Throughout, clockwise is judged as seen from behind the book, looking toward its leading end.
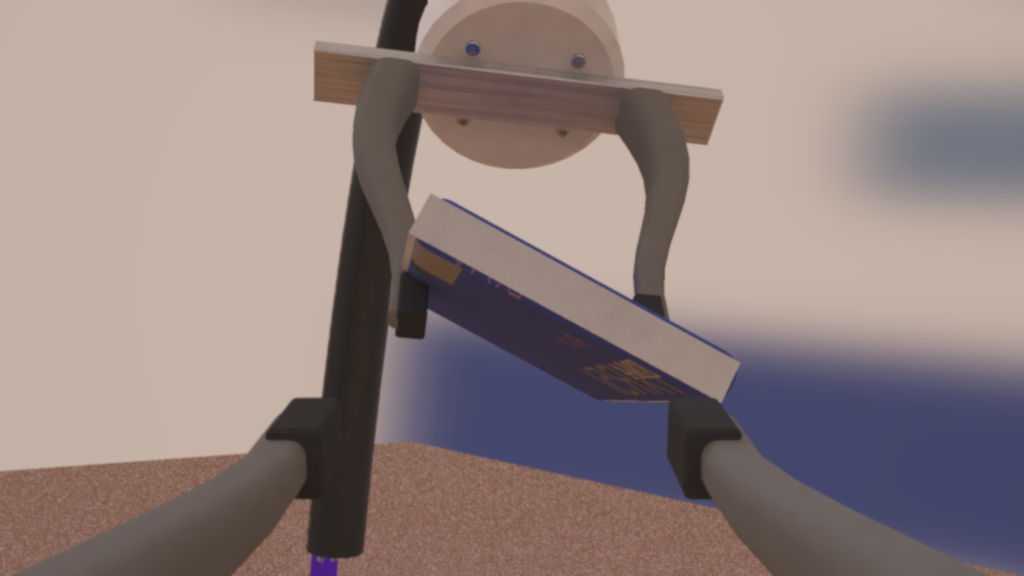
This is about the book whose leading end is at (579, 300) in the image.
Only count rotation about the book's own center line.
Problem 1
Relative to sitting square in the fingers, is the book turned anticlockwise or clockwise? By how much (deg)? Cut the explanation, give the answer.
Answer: 23 degrees anticlockwise
